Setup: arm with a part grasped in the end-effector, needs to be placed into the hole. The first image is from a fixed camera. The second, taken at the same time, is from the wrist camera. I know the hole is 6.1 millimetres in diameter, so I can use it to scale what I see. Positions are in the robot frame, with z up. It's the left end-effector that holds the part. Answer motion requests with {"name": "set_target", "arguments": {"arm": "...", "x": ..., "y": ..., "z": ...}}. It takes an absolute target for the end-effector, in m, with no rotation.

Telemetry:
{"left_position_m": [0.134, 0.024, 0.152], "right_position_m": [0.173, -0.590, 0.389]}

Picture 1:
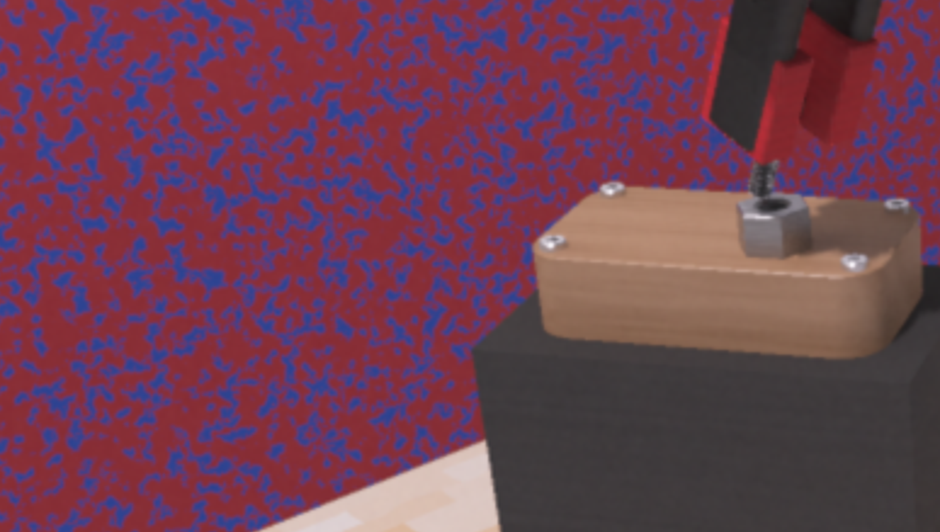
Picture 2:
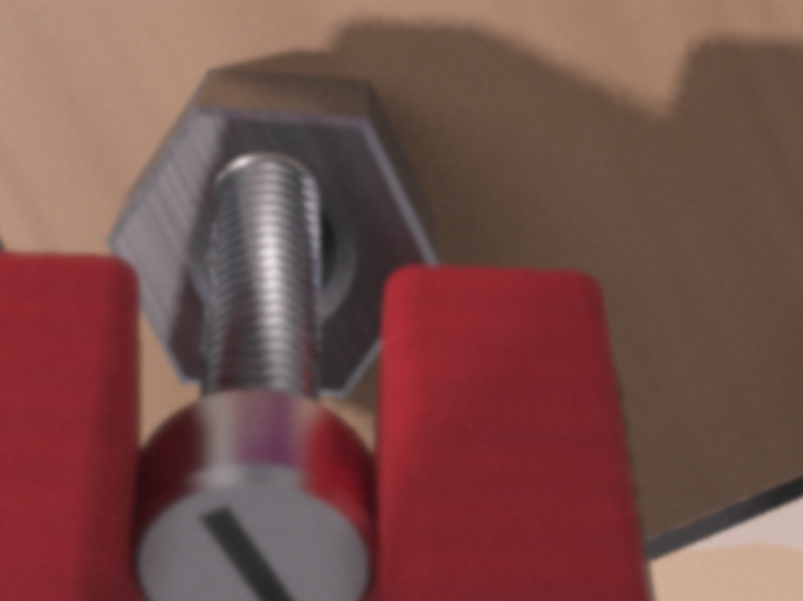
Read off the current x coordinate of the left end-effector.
0.134
